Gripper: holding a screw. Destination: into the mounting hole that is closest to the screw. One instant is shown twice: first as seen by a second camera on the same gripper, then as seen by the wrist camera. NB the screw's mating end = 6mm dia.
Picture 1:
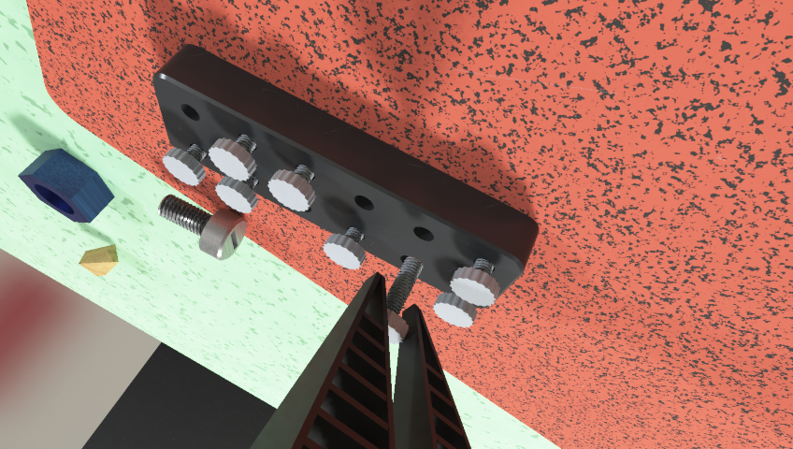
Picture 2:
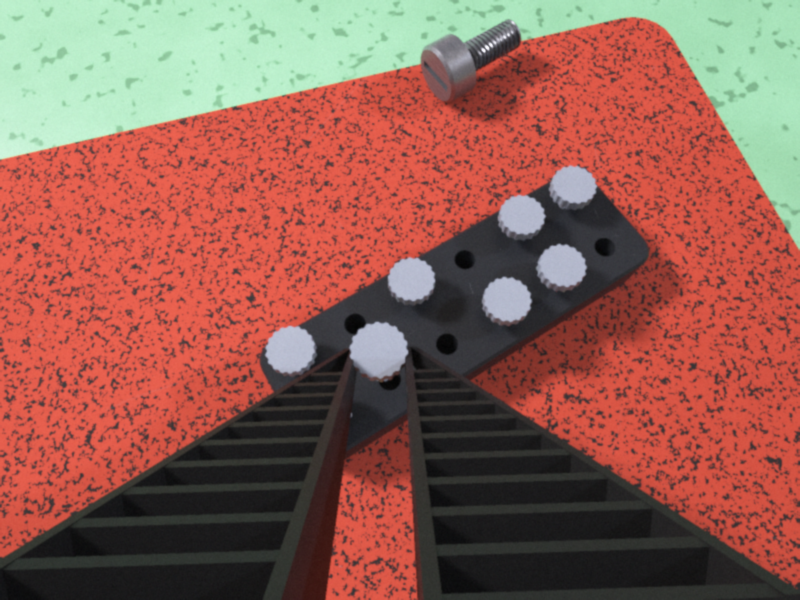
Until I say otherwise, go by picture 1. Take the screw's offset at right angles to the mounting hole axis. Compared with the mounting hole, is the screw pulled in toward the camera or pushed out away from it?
Pushed out
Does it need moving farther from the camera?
No.
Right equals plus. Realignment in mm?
-1.6 mm
